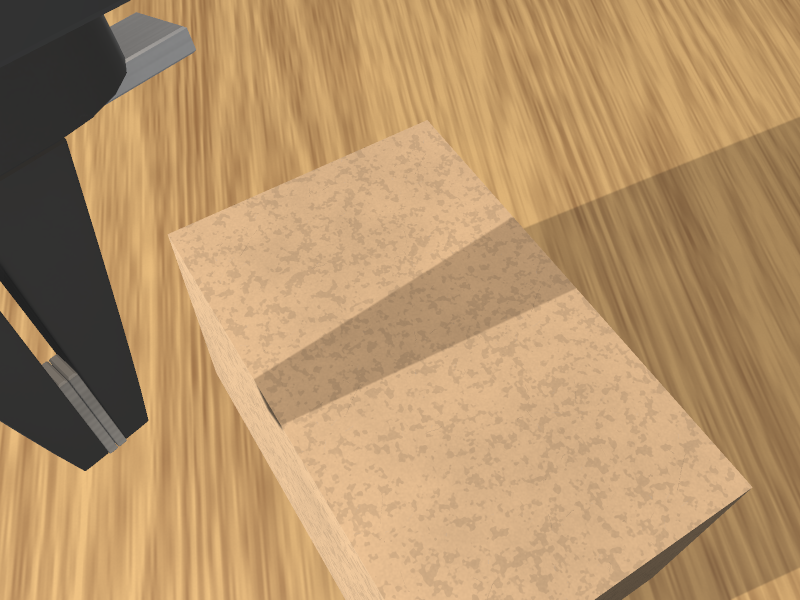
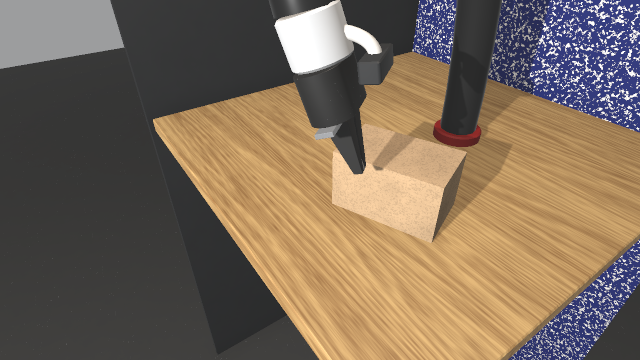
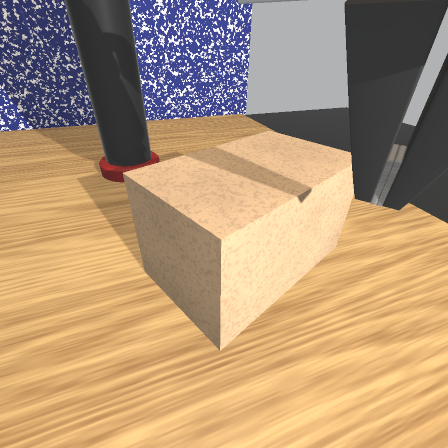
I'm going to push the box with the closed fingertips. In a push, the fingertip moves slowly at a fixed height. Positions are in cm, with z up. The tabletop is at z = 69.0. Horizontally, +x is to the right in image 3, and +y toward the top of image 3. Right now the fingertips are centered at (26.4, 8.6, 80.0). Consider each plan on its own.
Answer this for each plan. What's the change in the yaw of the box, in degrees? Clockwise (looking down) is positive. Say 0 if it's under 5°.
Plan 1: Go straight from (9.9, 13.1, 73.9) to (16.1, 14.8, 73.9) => 0
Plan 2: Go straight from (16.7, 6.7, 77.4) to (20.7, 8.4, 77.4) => -13
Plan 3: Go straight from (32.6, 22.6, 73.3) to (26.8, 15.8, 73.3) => 20
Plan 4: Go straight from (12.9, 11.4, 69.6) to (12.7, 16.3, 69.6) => 15
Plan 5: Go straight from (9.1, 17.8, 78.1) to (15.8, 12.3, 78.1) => -23
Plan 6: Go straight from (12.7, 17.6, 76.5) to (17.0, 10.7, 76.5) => -37
